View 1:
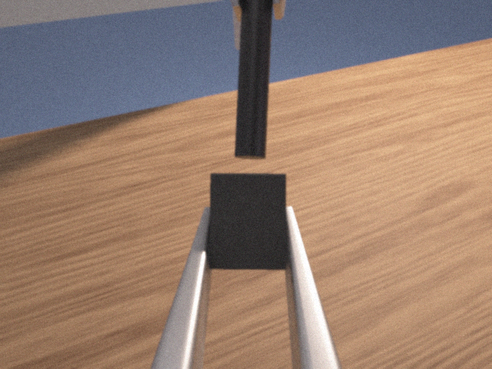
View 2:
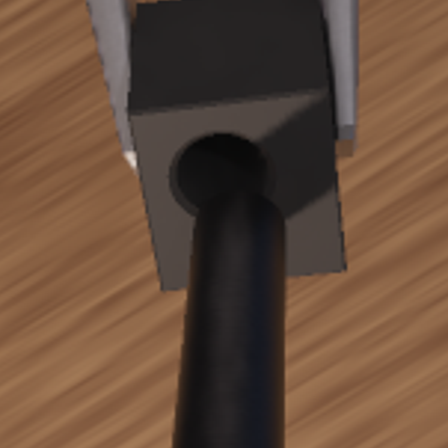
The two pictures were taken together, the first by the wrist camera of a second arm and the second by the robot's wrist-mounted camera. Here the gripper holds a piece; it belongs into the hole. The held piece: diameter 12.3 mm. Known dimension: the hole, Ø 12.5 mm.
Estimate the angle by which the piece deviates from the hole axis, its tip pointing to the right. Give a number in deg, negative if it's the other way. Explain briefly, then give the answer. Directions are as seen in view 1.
Tip at (250, 157)
50 mm back along its center line: (255, 30)
If it were straight, that would be at (251, 31)
The difference has a component of 4.9 px to the right
At about 2.55 px/mm, that's 4.9 / 2.55 = 1.9 mm
Its back end leans asin(1.9 / 50) = 2° that way, so its tip points to the left
=> -2

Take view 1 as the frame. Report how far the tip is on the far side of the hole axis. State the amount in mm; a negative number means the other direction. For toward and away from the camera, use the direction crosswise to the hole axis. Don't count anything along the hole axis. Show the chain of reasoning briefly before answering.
View 1: tip at (250, 157), hole at (254, 175)
View 2: tip at (239, 230), hole at (222, 178)
Let g be the gap along the axis, d the offset away from view 1's camera, and s the offset to the right in view 1
s ≈ -1.7 mm
In view 1 it looks 6.8 mm out along the axis: 1.0 g - 0.07 d = 6.8
In view 2 it looks 6.8 mm out along the axis: 0.51 g + 0.85 d + 0.12 s = 6.8
Solving: g = 7.1 mm, d = 4.0 mm
=> 4.0

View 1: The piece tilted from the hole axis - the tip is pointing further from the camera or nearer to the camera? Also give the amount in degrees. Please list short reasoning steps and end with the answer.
Tip at (250, 157)
50 mm back along its center line: (255, 30)
If it were straight, that would be at (251, 31)
The difference has a component of 1.1 px nearer to the camera
At about 1.14 px/mm, that's 1.1 / 1.14 = 1.0 mm
Its back end leans asin(1.0 / 50) = 1° that way, so its tip points further from the camera
=> Further, 1 degree
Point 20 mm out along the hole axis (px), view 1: (254, 122)
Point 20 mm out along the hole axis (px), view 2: (222, 262)
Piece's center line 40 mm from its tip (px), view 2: (229, 423)
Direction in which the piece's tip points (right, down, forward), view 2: [0.04, -0.62, 0.78]
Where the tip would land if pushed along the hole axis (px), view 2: (239, 202)
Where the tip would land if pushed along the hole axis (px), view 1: (249, 176)

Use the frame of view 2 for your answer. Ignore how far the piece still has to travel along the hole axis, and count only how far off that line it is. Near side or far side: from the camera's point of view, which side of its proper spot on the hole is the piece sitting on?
Far side

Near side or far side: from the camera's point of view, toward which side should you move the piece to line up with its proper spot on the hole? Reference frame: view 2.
Near side

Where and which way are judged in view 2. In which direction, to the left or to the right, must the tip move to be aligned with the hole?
Left

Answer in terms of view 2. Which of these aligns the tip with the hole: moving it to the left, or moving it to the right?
Left
